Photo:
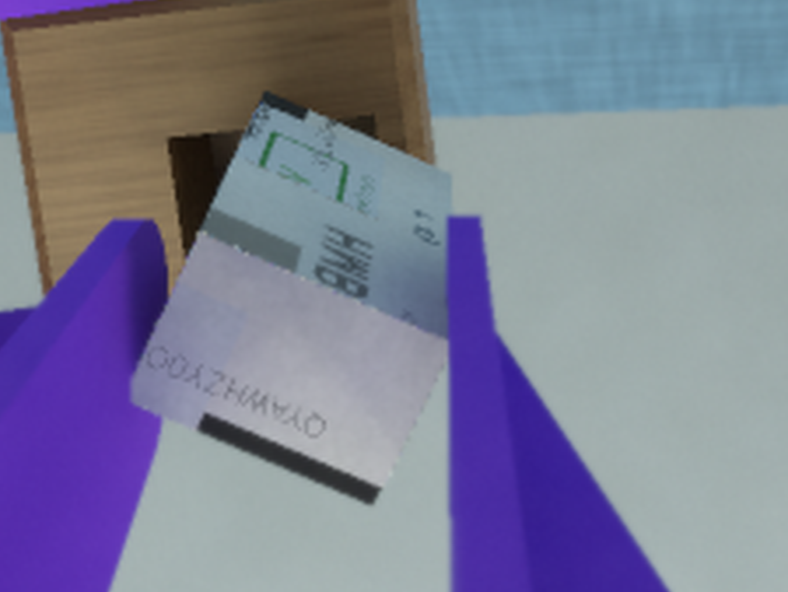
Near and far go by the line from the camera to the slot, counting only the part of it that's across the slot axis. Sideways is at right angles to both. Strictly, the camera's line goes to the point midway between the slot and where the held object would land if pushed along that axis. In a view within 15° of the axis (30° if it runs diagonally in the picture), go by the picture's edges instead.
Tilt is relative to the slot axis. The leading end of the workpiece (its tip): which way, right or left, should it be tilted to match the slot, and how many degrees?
Right, 2°

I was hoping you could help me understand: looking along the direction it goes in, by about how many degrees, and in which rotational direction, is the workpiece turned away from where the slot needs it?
32° clockwise

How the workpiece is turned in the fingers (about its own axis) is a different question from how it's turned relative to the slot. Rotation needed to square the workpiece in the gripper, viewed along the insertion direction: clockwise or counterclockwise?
Counterclockwise

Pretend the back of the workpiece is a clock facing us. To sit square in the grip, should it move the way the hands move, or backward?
It should move backward, 26°.

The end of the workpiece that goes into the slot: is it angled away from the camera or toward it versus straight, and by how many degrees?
Toward the camera, 3°

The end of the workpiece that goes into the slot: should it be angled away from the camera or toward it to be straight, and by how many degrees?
Away from the camera, 3°

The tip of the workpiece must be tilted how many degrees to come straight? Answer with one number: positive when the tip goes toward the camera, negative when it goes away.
-3°

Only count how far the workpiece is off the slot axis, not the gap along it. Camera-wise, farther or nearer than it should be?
Nearer

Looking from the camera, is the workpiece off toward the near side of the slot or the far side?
Near side

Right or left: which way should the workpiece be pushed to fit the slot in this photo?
It should be pushed to the left.

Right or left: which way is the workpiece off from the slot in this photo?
It's off to the right.
